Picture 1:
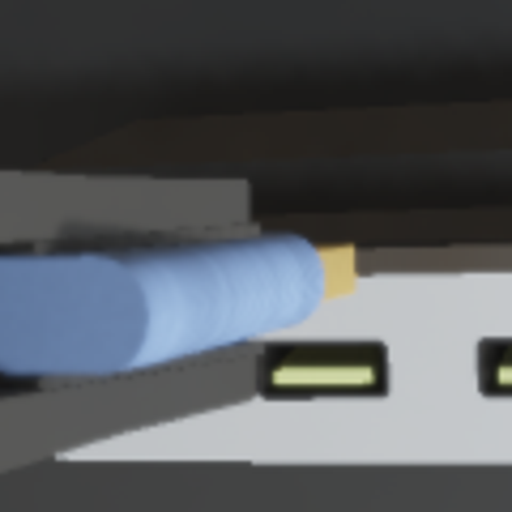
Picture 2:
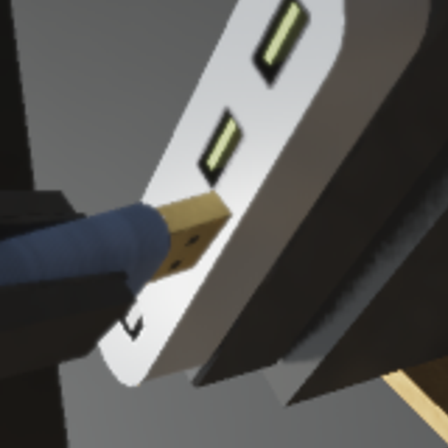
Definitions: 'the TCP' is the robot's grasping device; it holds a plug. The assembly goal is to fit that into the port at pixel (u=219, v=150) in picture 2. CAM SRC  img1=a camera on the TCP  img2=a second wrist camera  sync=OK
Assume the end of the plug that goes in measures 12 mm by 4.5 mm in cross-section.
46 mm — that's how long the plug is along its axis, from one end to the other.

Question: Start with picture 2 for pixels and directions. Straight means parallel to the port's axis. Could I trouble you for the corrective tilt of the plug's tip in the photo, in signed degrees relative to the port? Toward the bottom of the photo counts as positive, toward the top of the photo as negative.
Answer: +3.1°
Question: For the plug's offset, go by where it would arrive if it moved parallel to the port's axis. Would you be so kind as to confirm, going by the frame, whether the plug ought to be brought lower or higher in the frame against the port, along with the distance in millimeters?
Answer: Higher, 10 mm
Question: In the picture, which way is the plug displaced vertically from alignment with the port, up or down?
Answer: Down
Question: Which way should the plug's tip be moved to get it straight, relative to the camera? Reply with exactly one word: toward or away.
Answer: toward
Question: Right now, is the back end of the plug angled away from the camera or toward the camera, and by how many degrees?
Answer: Toward the camera, 11.2 degrees
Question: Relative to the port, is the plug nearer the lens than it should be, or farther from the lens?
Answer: Nearer
